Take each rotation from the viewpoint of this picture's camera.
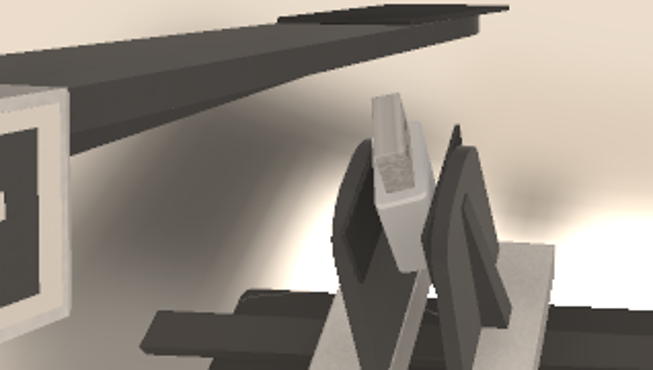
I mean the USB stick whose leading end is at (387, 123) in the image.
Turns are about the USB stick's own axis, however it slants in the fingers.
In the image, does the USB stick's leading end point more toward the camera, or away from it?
Toward
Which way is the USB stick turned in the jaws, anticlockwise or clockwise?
Anticlockwise
